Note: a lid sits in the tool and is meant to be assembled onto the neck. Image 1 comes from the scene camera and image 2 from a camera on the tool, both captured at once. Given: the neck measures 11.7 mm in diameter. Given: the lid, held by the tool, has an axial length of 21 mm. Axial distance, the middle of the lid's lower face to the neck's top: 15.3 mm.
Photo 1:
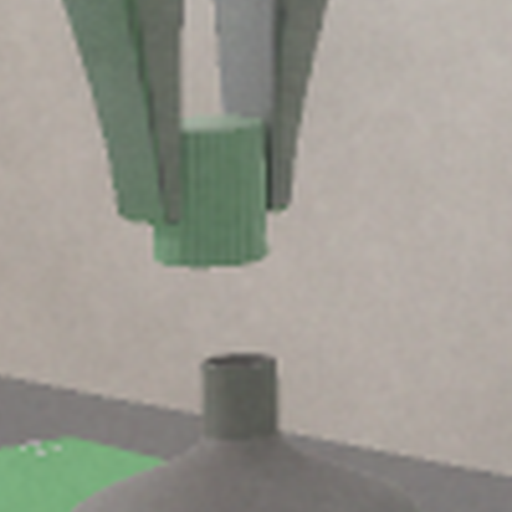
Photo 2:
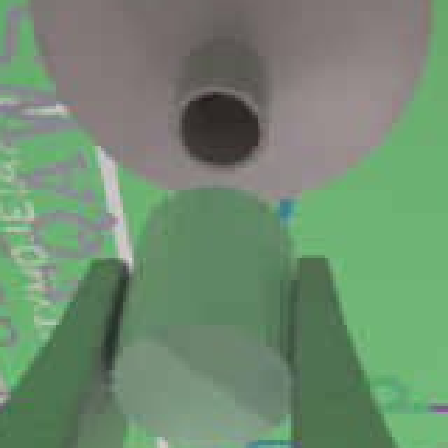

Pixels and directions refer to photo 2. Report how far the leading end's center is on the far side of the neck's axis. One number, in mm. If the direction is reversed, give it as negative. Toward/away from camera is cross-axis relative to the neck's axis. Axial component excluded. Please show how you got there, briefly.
Photo 2: leading end at [216, 252], neck at [219, 131]
Photo 1: leading end at [211, 257], neck at [238, 360]
Let g be the gap along the axis, d the offset away from photo 2's camera, and s the offset to the right in photo 2
s ≈ 1.3 mm
In photo 2 it looks 12.7 mm out along the axis: 0.51 g + 0.86 d - 0.01 s = 12.7
In photo 1 it looks 15.9 mm out along the axis: 0.98 g + 0.16 d - 0.08 s = 15.9
Solving: g = 15.4 mm, d = 5.6 mm
Answer: 5.6
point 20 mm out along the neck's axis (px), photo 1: [234, 231]
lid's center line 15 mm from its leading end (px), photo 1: [208, 161]
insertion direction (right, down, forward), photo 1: [0.02, 0.99, 0.13]
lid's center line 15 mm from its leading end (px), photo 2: [208, 346]
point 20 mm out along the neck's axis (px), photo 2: [206, 235]
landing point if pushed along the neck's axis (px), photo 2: [225, 174]
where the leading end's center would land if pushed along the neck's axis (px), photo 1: [214, 355]
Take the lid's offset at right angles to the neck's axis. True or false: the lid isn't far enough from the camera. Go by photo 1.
False
